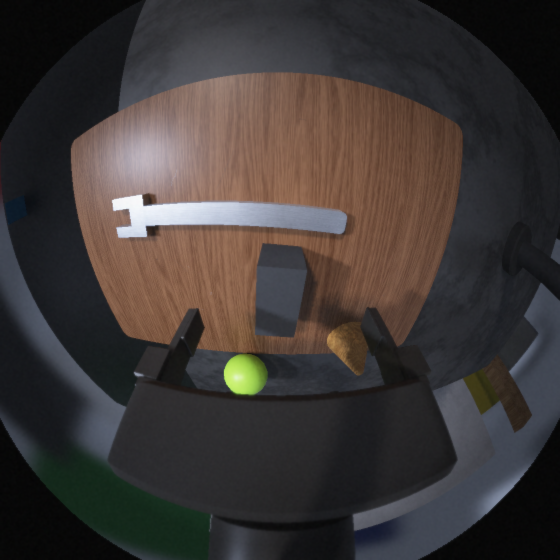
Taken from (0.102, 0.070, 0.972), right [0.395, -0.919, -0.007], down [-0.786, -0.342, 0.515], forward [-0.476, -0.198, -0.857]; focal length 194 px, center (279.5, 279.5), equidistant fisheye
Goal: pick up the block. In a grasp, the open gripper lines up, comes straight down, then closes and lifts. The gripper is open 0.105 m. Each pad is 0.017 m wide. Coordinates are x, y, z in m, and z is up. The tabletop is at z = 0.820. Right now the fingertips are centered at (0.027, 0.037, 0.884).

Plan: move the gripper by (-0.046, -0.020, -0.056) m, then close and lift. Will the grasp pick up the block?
No

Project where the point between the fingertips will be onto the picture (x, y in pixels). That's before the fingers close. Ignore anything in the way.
(282, 318)

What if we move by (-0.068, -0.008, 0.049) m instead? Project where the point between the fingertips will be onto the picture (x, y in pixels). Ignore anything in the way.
(254, 428)

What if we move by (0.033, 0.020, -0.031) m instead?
(273, 243)

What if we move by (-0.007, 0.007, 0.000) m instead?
(267, 323)

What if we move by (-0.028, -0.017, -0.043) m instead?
(287, 313)
